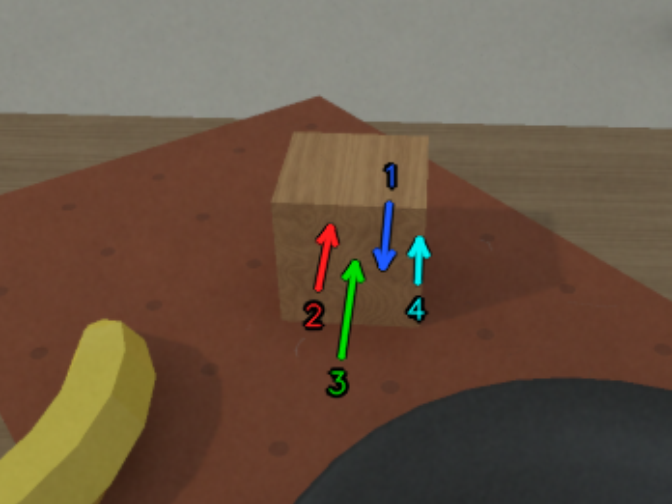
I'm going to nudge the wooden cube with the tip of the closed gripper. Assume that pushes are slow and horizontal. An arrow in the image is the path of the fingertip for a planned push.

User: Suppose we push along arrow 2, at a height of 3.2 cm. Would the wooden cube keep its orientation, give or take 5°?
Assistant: No
